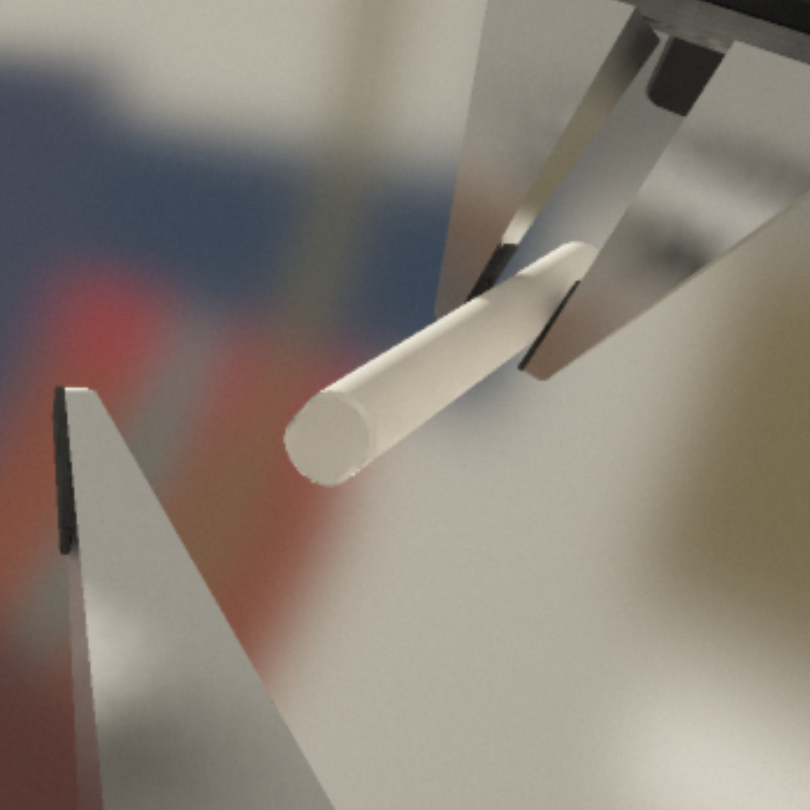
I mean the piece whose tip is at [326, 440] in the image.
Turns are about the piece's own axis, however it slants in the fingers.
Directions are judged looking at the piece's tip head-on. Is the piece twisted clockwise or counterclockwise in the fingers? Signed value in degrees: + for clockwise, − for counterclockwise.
13

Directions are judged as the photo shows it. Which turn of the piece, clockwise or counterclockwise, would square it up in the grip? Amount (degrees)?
Counterclockwise, 13°

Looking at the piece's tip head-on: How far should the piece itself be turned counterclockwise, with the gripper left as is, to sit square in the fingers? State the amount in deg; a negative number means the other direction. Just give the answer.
13
